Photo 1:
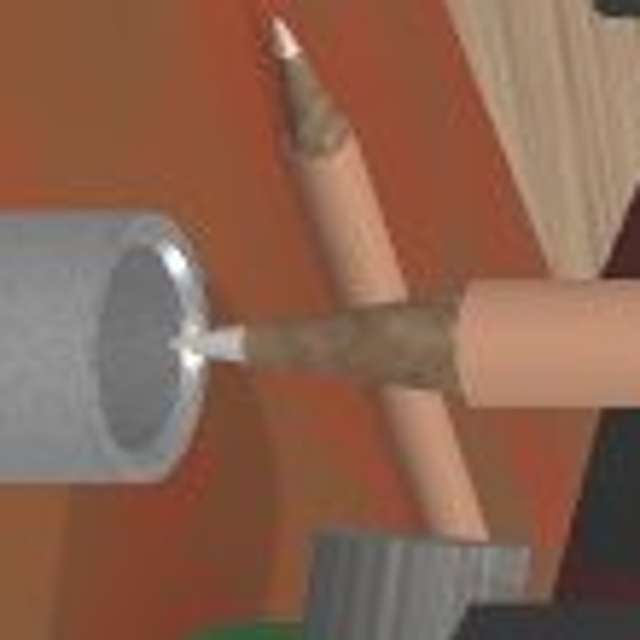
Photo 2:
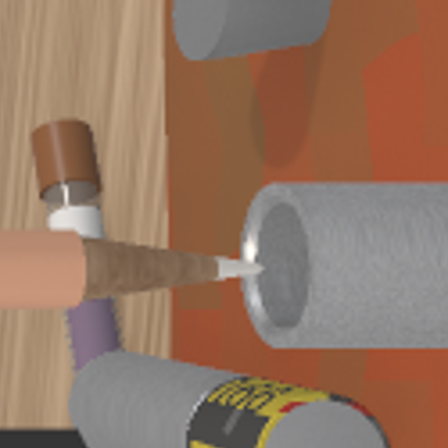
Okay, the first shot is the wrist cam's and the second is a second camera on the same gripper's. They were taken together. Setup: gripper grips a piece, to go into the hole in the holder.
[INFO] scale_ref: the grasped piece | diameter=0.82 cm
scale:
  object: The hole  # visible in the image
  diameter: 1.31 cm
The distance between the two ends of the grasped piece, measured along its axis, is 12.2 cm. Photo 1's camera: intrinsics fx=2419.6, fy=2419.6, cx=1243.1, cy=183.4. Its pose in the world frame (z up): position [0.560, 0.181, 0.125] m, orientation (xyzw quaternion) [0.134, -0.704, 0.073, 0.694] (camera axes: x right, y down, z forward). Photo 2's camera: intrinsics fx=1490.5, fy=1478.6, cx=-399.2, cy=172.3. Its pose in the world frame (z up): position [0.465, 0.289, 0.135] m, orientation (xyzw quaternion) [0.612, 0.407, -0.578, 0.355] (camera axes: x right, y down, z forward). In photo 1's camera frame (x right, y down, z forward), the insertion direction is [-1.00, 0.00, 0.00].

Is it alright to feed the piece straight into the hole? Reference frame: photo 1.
Yes. It's lined up and straight, so push it straight in.
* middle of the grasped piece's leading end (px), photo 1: (173, 343)
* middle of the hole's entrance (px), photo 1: (150, 348)
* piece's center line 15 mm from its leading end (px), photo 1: (410, 343)
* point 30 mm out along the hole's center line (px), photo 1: (624, 348)
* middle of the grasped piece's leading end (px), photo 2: (260, 268)
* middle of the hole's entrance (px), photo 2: (275, 265)
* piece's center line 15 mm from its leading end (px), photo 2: (114, 268)
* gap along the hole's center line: 1.5 mm
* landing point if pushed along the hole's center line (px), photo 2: (275, 268)
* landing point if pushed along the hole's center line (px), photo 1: (150, 343)
